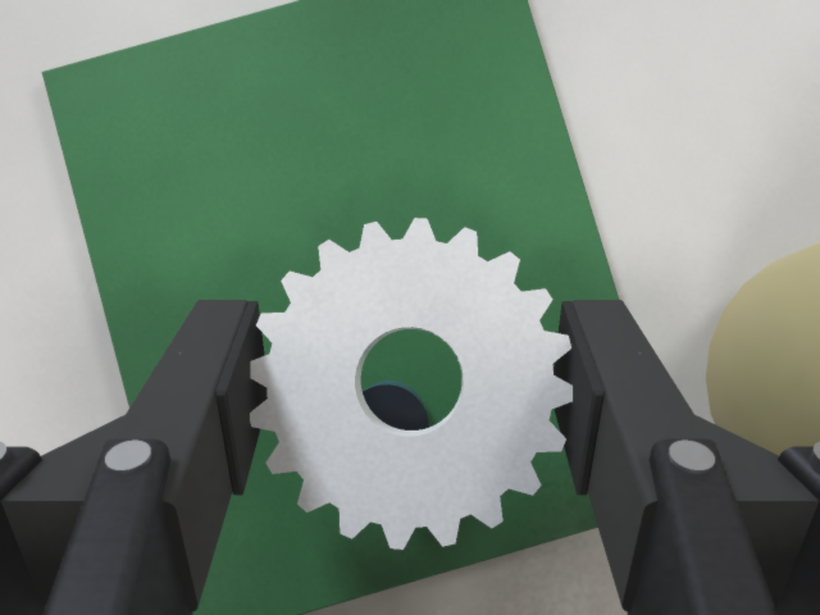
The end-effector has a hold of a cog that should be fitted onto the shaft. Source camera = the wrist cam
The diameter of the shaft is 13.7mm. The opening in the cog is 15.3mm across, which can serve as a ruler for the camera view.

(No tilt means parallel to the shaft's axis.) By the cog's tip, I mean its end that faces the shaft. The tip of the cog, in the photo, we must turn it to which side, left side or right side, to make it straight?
left

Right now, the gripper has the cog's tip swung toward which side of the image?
Right

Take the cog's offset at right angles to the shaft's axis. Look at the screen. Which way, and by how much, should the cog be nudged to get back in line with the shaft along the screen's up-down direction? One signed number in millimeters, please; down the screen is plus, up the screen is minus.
+8 mm

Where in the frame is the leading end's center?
(411,379)

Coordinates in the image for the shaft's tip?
(386,427)

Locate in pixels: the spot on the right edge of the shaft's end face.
(428,427)

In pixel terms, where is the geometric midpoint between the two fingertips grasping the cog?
(409,349)

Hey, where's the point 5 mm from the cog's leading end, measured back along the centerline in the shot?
(409,380)

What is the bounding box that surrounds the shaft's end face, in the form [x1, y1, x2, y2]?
[343, 384, 428, 470]

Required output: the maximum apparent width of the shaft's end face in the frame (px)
86 px

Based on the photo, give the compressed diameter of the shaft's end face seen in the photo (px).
85 px

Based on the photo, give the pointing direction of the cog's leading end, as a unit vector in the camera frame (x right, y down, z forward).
[0.04, 0.07, 1.00]

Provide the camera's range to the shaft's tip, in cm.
12.0 cm

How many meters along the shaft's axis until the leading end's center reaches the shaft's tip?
Hard to tell from nearly end-on: about 0.003 to 0.016 m. A side view would settle it.

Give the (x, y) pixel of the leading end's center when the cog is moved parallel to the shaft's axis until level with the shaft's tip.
(411,378)
